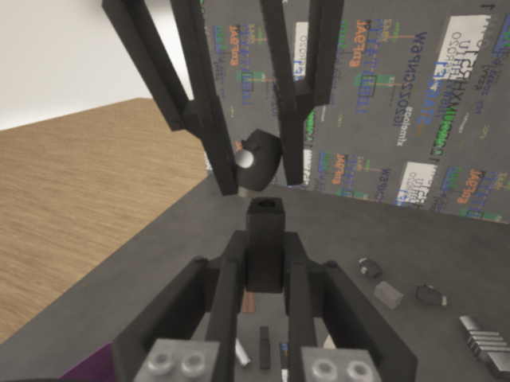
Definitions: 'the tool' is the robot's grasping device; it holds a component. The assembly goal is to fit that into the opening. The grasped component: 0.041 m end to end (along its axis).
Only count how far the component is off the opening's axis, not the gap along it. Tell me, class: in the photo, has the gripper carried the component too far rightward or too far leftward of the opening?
It has carried it too far leftward.
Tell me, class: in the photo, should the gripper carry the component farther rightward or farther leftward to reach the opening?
It should carry it farther rightward.
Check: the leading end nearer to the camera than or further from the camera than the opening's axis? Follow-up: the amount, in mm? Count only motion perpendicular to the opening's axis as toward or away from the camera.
Hard to tell from this view: probably between 3.0 mm nearer and 10.0 mm further. A closer look or another angle would help.
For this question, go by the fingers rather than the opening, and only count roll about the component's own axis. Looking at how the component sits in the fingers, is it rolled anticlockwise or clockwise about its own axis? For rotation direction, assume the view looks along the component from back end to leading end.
clockwise
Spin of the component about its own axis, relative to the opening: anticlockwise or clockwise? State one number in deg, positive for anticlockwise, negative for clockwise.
-30
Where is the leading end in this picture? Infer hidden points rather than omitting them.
[246, 195]
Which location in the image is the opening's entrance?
[267, 203]
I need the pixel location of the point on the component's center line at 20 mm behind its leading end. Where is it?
[257, 166]
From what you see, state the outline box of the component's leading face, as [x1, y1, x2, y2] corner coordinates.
[236, 192, 255, 198]
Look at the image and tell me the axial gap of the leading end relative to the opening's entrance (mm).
3.4 mm
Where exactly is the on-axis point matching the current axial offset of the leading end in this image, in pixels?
[267, 197]
